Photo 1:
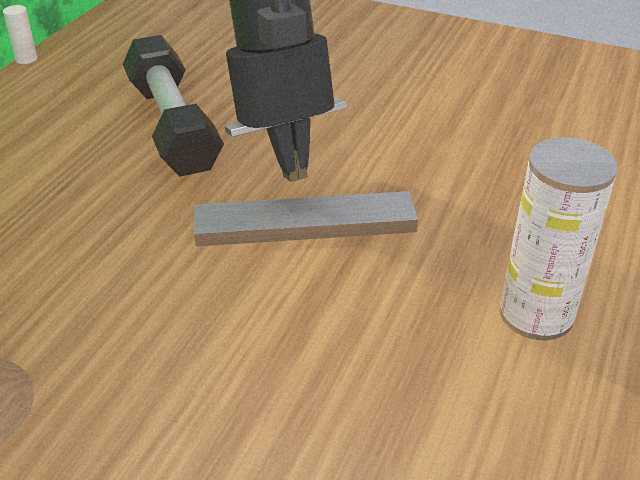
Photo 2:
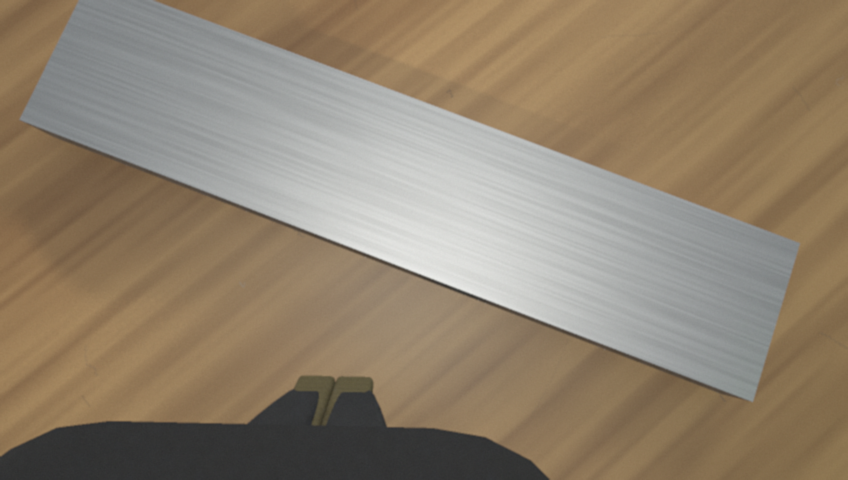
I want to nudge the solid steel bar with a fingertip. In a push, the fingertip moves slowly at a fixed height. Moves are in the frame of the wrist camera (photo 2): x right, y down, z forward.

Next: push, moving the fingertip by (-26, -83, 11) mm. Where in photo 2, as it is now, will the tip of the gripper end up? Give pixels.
(234, 57)

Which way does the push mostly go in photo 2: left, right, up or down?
up

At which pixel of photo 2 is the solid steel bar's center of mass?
(409, 187)

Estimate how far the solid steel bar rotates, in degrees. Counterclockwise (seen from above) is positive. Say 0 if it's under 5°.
-24

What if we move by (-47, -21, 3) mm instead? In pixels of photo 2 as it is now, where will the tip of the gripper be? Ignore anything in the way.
(134, 317)
